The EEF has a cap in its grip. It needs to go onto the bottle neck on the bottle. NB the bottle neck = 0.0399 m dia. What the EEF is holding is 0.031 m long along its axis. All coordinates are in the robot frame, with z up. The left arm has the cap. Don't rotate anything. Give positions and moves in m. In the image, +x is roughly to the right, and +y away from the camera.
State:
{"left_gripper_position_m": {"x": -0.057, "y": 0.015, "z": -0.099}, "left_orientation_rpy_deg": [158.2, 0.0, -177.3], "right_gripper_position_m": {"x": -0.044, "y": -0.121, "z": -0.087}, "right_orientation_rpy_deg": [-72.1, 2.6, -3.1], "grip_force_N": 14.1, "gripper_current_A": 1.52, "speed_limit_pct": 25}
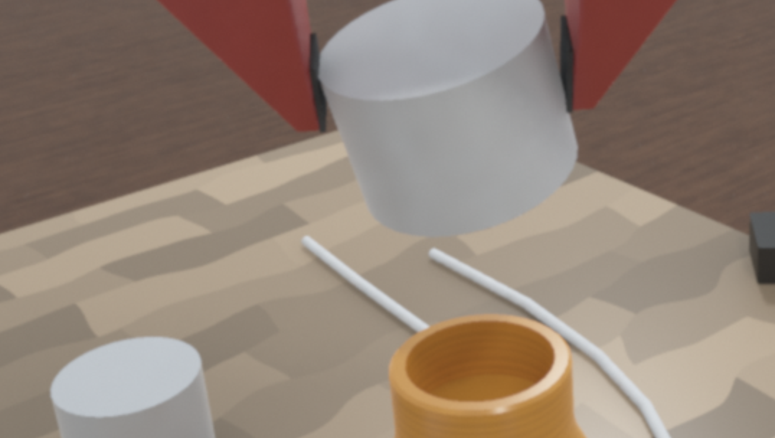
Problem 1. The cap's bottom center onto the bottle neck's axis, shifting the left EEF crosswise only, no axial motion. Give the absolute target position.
{"x": -0.058, "y": 0.010, "z": -0.099}

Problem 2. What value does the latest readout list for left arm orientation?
[158.2, 0.0, -177.3]
